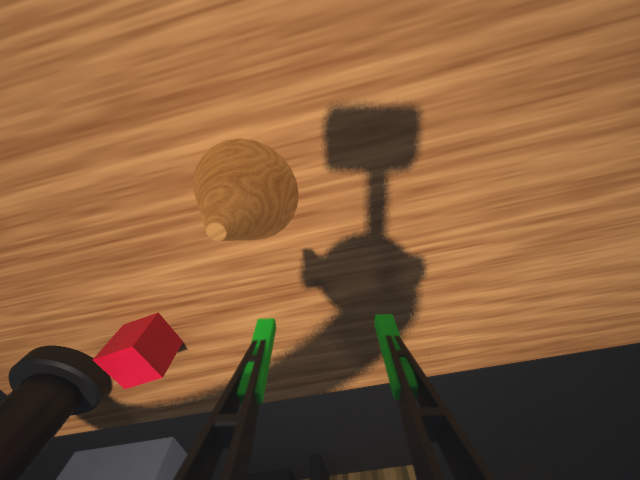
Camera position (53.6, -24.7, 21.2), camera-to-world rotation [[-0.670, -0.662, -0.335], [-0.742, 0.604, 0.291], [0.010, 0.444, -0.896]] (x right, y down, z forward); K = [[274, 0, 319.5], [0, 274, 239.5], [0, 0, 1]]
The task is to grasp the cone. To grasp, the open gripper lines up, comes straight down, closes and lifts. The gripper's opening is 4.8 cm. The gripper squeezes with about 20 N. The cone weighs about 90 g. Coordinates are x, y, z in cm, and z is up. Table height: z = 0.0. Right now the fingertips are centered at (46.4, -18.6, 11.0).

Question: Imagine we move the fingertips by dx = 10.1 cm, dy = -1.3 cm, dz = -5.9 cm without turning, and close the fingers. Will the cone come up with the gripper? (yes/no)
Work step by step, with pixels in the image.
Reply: Open fingertips: (172, 129) and (260, 125)
Their height above the table: 5.1 cm
Way in: clear.
Between the pads: nothing. They close 3.4 cm to the side of it.
Answer: no
